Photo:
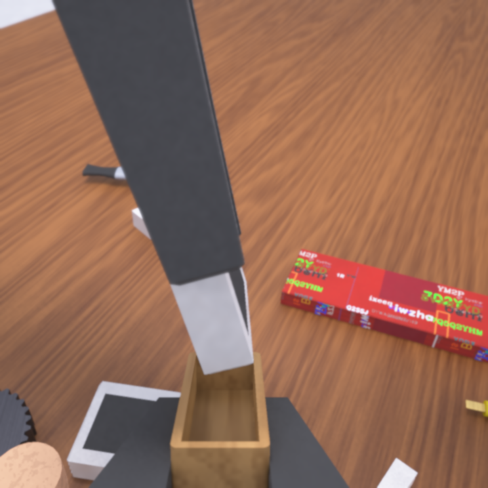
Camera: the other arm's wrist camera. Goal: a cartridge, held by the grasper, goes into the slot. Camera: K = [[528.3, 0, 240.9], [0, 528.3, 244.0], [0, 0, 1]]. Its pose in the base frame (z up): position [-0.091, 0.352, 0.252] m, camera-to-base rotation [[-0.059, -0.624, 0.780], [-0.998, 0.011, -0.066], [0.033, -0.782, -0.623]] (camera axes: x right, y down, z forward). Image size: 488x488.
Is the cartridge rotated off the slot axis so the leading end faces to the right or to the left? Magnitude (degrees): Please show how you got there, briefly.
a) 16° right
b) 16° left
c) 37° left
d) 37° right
Leading end at [229, 326]
10 mm back along its center line: [219, 297]
If it were straight, that would be at [229, 293]
The difference has a component of 9.5 px to the left
At about 3.51 px/mm, that's 9.5 / 3.51 = 2.7 mm
Its tail end leans asin(2.7 / 10) = 16° that way, so its leading end points to the right
=> a
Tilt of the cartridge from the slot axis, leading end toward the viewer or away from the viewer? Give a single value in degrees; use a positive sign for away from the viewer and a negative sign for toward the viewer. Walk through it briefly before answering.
Leading end at [229, 326]
10 mm back along its center line: [219, 297]
If it were straight, that would be at [229, 293]
The difference has a component of 2.3 px toward the viewer
At about 1.12 px/mm, that's 2.3 / 1.12 = 2.1 mm
Its tail end leans asin(2.1 / 10) = 12° that way, so its leading end points away from the viewer
=> +12
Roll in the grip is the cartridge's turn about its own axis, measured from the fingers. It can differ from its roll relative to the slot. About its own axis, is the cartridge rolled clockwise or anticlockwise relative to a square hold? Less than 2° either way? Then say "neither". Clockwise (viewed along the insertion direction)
clockwise
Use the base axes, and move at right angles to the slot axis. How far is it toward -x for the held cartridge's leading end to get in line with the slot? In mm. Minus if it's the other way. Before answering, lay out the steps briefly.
Move to the right ≈ -1.8 mm, along [-0.03, -1.00, 0.02]
Move away from the viewer ≈ -9.2 mm, along [0.90, -0.04, -0.43]
x: -1.8 × -0.03 + -9.2 × 0.9 = -8.2 mm
=> +8.2
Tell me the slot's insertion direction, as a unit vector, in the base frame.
[-0.43, 0.00, -0.90]
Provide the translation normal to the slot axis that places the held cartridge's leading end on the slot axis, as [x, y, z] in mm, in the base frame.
[-8.2, 2.2, 3.9]
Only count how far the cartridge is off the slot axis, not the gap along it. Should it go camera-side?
Yes.
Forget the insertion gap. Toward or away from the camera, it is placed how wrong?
Too far away from the camera
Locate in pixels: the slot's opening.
[222, 391]
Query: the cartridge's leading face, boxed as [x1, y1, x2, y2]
[211, 288, 249, 373]
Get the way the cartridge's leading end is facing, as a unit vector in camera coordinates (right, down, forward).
[0.26, 0.87, 0.42]
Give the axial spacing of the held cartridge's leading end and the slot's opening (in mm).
15.8 mm
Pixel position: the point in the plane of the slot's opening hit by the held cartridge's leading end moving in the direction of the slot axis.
[229, 376]
